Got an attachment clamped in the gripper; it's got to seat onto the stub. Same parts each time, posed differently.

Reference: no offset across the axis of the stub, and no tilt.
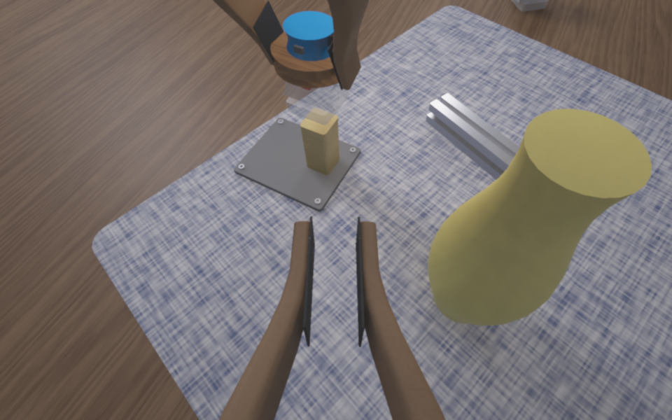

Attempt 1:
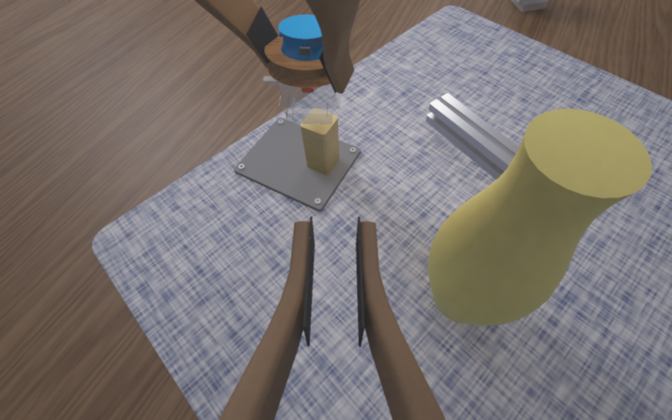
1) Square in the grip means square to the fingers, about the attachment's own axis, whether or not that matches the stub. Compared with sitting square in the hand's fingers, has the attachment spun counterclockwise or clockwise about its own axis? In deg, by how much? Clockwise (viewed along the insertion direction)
27.8° counterclockwise
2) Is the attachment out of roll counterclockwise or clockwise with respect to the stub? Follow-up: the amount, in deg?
27.8° counterclockwise
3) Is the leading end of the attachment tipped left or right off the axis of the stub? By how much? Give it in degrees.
2.9° left
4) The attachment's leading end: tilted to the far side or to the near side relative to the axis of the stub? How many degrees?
4.3° to the near side
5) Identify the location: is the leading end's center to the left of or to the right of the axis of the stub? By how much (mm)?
4.7 mm left
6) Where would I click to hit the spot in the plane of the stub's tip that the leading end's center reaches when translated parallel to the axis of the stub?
(312, 124)

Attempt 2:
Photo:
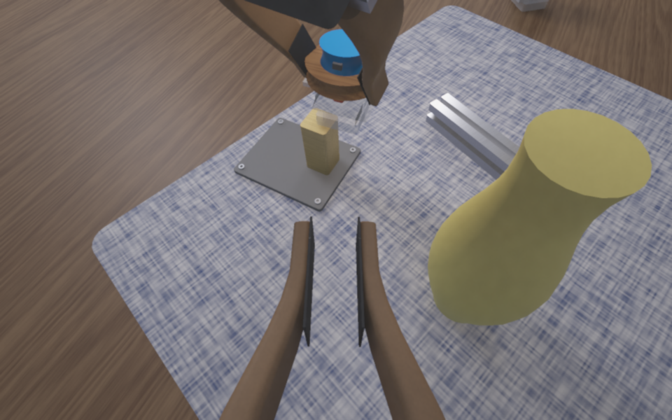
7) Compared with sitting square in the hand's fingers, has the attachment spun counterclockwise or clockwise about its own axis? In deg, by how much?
12.8° counterclockwise
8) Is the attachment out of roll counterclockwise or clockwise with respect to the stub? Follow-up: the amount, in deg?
9.0° counterclockwise
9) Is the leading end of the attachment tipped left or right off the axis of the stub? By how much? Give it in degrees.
1.9° left
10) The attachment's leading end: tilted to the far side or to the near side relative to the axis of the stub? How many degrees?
0.4° to the near side
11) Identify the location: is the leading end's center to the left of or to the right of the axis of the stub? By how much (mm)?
16.7 mm right
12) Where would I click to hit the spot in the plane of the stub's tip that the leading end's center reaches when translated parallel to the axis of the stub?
(343, 117)

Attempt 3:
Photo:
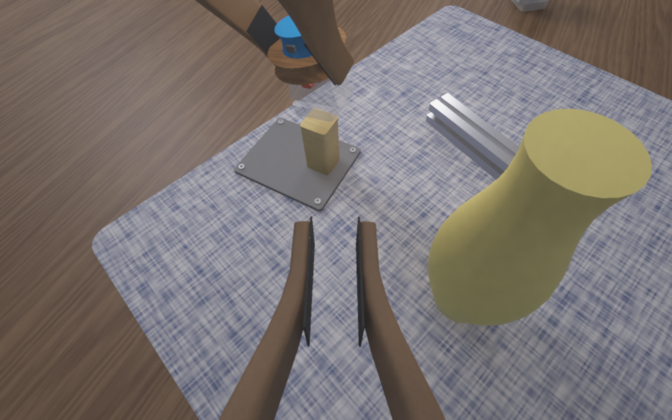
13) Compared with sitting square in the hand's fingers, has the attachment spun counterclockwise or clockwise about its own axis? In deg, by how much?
8.9° counterclockwise
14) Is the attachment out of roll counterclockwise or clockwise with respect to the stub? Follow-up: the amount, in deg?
0.6° clockwise
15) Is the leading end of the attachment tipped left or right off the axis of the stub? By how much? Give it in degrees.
11.0° right
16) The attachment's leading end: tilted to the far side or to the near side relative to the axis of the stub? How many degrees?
4.7° to the near side
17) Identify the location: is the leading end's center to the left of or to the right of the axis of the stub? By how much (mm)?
4.7 mm right
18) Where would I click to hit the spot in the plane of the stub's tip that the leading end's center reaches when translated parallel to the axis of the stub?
(325, 119)

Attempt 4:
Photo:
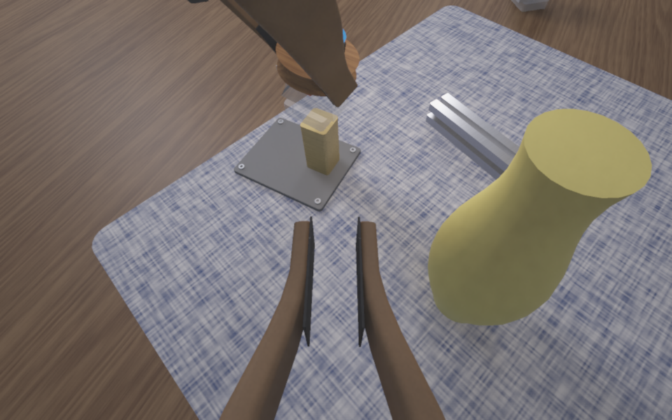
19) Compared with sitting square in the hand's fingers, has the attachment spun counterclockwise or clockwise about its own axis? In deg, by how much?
19.8° counterclockwise
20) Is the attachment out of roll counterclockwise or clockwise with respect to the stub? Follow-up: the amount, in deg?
1.1° clockwise
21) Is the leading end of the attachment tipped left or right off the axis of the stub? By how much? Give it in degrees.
7.2° left
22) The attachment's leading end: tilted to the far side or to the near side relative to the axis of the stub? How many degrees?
2.6° to the far side
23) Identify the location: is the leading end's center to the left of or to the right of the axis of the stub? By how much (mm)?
2.2 mm left
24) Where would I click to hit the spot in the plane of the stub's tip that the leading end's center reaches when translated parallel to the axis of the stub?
(316, 124)

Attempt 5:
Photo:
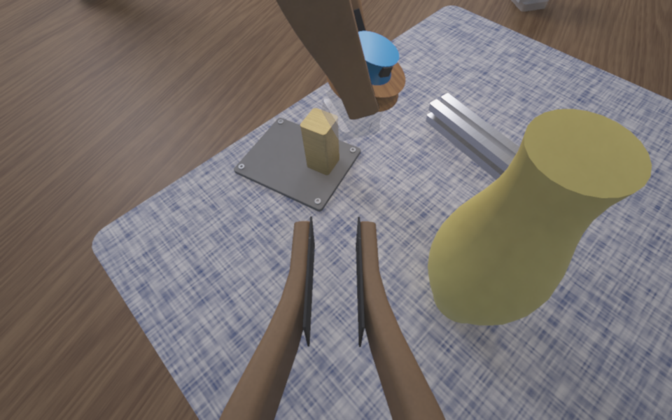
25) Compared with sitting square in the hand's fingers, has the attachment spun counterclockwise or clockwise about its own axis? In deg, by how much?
27.9° counterclockwise
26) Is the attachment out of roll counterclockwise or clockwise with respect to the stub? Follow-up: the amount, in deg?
34.5° clockwise
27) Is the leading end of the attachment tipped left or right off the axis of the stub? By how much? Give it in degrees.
15.1° left
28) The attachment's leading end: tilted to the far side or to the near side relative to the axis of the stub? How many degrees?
0.8° to the far side
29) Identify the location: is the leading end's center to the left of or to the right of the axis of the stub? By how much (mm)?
20.1 mm right
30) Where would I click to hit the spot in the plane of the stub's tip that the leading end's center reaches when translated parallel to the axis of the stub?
(349, 129)

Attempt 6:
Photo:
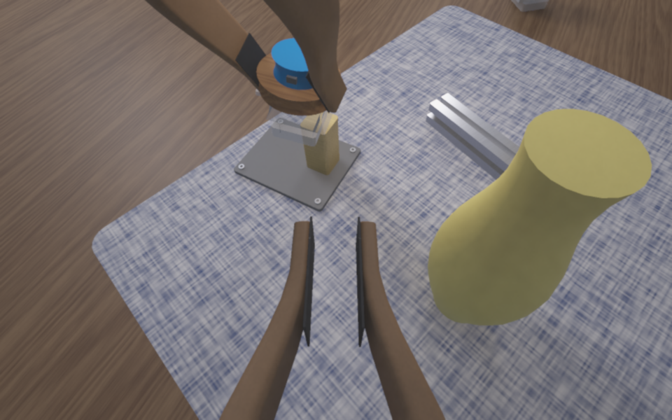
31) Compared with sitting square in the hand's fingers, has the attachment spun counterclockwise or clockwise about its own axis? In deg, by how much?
13.7° counterclockwise
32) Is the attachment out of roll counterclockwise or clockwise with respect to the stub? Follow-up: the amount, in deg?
13.5° counterclockwise
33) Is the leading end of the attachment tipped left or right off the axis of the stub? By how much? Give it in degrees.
6.0° left
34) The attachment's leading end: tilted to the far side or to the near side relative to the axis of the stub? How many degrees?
3.3° to the far side
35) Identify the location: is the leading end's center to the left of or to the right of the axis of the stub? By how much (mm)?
13.1 mm left
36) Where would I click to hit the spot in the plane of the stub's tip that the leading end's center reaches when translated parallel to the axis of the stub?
(301, 132)

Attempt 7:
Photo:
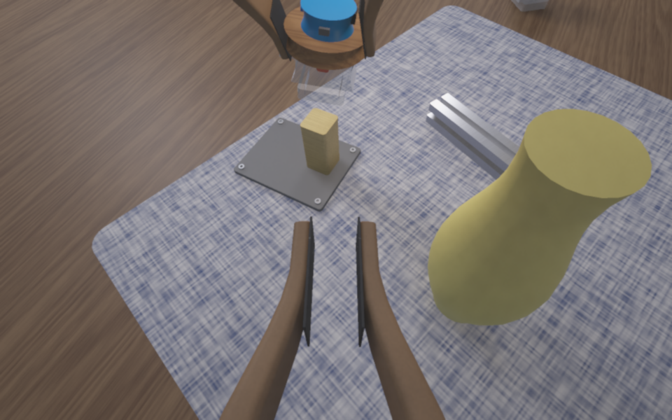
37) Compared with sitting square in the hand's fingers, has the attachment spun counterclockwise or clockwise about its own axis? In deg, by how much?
0.4° clockwise
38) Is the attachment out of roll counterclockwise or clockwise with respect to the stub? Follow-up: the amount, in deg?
20.5° counterclockwise
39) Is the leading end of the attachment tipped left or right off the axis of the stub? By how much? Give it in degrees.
6.1° left
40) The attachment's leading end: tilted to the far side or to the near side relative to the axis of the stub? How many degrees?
3.6° to the far side
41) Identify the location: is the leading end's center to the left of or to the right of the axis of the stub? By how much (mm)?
5.1 mm right
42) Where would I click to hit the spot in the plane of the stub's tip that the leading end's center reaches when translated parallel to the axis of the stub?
(325, 112)
